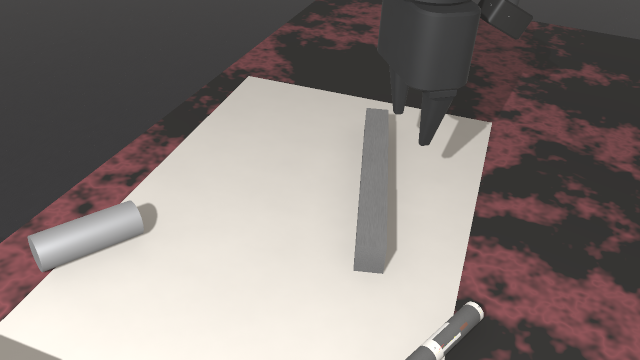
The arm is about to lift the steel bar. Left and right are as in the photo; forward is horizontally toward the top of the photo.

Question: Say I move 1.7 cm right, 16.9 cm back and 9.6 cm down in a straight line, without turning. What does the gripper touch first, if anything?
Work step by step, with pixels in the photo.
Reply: Path of the gripper's tip: (410, 127) to (442, 350)
Height above the table: 7.8 cm to -1.8 cm
After 14.5 cm, a finger hits the marker at (457, 311).
Answer: The marker
